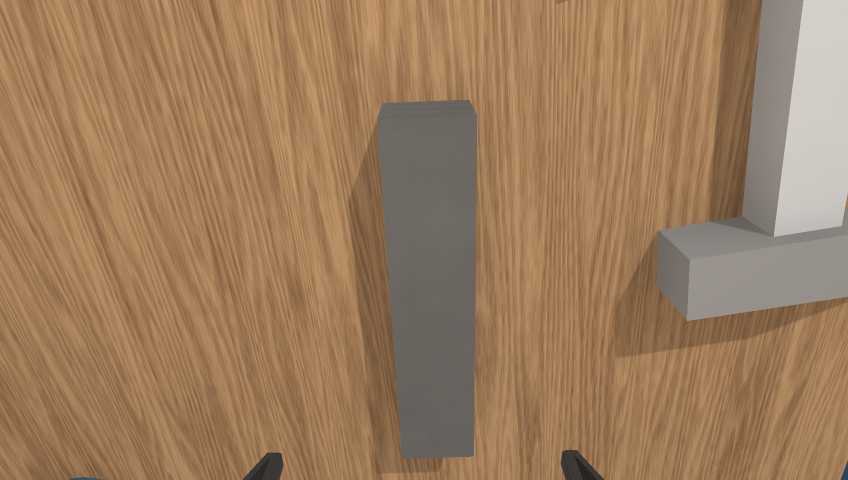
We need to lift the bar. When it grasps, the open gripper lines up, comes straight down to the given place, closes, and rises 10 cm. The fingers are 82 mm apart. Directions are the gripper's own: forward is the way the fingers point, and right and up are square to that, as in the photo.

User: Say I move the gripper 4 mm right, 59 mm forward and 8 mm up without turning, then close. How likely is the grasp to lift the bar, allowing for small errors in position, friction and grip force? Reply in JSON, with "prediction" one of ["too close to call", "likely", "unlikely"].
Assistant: {"prediction": "too close to call"}

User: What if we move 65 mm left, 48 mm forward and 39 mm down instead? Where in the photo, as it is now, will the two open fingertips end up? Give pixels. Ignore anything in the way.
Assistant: (164, 432) and (363, 431)

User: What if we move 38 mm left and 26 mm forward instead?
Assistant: (189, 397) and (430, 395)

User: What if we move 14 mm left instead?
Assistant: (236, 459) and (514, 457)

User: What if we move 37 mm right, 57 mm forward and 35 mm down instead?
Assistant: (413, 407) and (605, 406)

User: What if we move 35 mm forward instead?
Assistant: (307, 378) and (536, 377)

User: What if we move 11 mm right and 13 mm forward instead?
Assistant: (326, 425) and (584, 423)

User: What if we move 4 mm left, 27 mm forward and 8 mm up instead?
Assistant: (286, 377) and (530, 375)

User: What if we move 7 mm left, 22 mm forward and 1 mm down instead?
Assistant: (279, 407) and (524, 405)
